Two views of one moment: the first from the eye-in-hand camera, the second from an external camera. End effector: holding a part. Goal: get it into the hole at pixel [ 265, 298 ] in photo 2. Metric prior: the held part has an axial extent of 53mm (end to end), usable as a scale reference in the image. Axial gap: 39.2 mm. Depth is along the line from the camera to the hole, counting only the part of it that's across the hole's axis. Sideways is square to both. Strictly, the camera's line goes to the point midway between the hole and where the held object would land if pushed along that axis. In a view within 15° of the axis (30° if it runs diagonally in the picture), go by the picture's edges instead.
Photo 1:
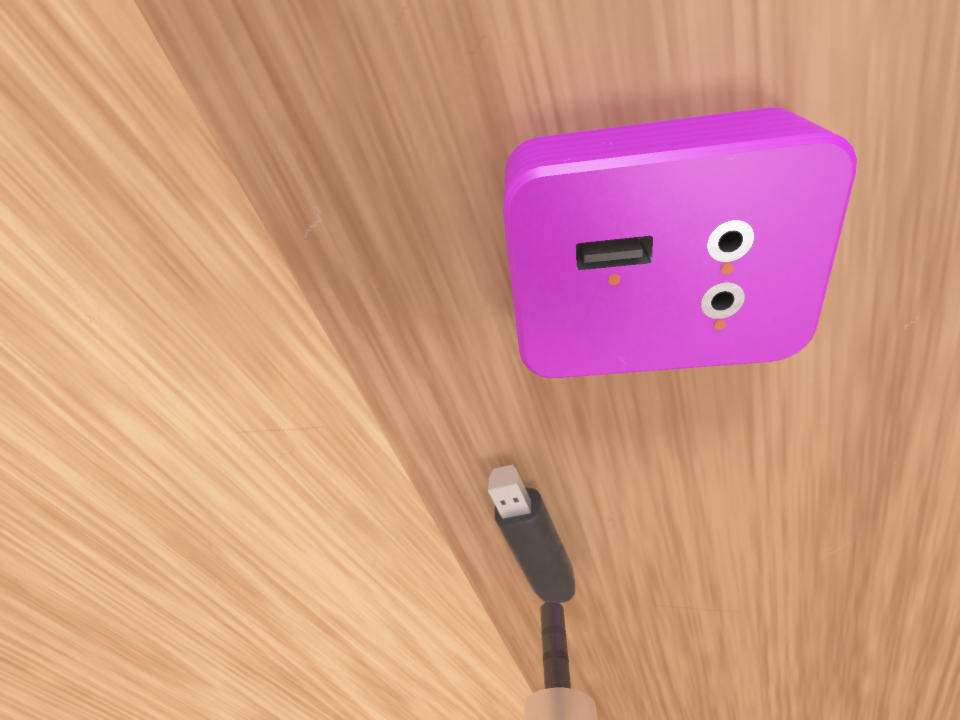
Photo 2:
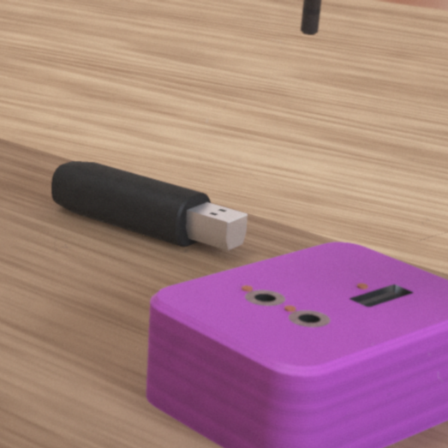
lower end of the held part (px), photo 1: (551, 605)
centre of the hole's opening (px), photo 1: (722, 300)
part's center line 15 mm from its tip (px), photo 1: (559, 715)
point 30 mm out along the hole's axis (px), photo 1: (795, 415)
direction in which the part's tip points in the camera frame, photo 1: [0.04, -0.53, 0.85]
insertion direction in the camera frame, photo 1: [0.05, -0.57, 0.82]
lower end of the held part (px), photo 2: (308, 33)
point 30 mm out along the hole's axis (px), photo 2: (277, 134)
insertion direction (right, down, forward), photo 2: [-0.06, 0.93, 0.36]
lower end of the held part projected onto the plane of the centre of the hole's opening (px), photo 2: (293, 221)
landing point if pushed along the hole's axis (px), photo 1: (541, 427)

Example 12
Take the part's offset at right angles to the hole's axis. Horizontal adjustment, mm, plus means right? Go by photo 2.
-4 mm

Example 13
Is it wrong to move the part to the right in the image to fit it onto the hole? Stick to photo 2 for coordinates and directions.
Yes

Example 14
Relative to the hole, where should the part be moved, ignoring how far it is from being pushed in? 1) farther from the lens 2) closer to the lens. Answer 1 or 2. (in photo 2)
2

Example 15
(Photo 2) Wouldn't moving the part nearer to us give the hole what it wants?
Yes

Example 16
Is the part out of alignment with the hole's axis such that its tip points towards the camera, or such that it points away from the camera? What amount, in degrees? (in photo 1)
away, 3°

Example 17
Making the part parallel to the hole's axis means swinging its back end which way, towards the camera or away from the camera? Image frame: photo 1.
away
